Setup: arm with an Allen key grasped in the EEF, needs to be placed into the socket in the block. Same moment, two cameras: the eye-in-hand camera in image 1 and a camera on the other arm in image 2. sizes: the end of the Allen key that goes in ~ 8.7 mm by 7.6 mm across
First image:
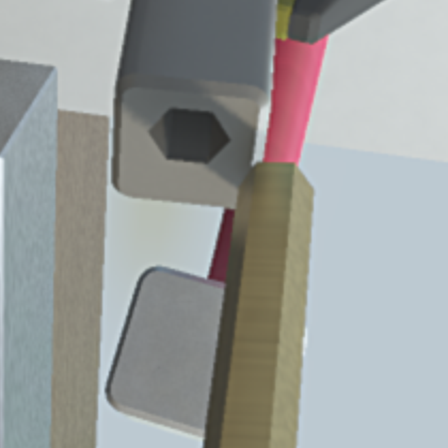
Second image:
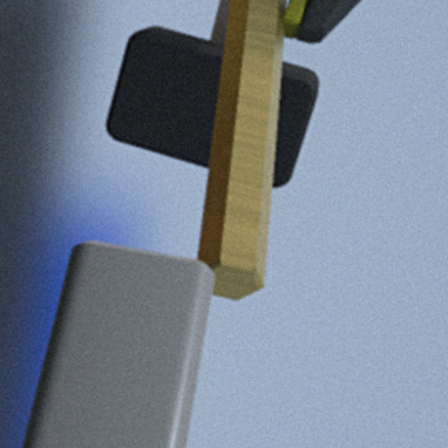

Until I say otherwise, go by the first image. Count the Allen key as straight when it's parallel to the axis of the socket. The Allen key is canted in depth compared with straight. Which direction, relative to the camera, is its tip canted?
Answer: Away from the camera
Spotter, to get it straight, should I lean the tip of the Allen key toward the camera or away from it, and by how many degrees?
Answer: Toward the camera, 8°
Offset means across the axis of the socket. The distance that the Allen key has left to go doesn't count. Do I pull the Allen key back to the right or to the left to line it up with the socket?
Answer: left
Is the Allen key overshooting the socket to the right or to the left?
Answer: right
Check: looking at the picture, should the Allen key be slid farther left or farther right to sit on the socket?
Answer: Farther left
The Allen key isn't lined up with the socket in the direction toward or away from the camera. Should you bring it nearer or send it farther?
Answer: Nearer
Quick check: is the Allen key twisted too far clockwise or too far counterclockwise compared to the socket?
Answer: counterclockwise
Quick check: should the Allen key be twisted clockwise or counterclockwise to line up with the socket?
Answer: clockwise
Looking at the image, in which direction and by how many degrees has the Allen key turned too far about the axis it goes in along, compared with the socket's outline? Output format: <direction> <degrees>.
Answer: counterclockwise 8
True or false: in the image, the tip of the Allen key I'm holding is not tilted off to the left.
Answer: True
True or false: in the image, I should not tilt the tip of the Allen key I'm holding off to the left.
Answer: False
